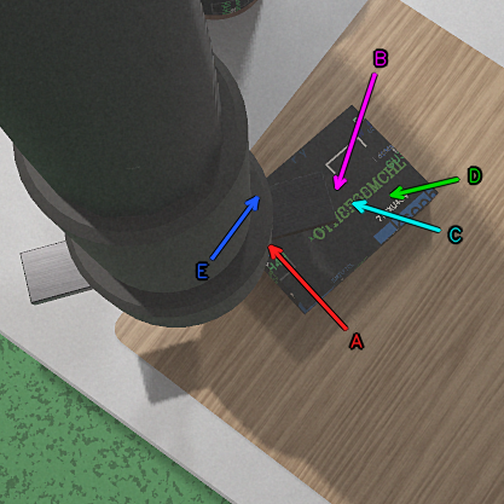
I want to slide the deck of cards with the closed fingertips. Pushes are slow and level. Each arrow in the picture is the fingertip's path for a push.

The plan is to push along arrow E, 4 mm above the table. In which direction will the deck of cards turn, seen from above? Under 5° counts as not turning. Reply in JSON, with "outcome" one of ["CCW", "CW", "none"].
{"outcome": "CW"}
